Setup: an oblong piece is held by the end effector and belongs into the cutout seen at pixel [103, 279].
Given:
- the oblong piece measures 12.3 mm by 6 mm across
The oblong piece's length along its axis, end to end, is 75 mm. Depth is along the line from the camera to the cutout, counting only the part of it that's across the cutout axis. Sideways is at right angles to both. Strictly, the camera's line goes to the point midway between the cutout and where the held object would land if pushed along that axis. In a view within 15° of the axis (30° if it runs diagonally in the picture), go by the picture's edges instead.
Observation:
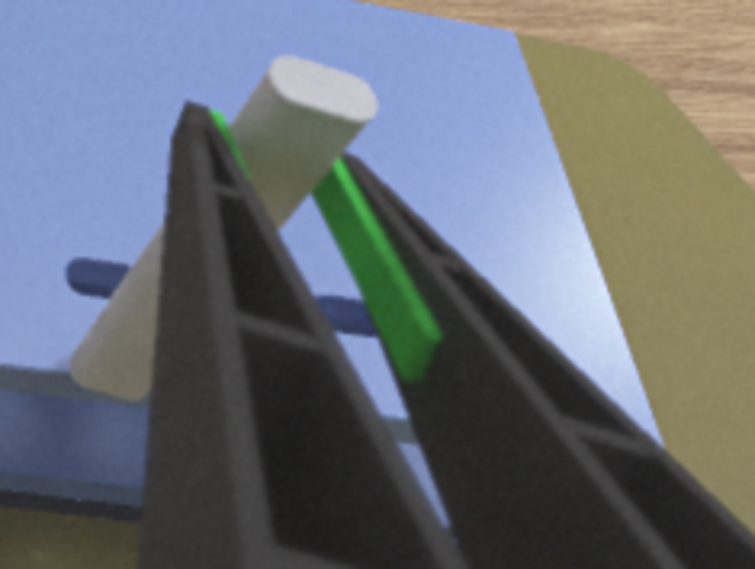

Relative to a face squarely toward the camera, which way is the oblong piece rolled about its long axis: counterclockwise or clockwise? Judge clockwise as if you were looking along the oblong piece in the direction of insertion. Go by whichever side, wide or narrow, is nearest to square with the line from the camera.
Counterclockwise
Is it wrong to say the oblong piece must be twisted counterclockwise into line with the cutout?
No
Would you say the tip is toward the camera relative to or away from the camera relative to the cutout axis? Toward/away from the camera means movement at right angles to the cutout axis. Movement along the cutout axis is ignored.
Toward
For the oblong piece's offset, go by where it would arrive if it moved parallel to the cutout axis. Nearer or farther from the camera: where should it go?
farther
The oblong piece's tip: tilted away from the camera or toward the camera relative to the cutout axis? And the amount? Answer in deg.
1° away
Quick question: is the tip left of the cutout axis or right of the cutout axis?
Right
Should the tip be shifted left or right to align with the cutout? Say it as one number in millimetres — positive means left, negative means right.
8
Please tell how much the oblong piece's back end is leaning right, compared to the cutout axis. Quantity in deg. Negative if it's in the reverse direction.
1
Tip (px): (108, 373)
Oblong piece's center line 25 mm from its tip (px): (166, 297)
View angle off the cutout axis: 34°
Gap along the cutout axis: 2 mm
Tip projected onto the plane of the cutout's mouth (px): (105, 378)
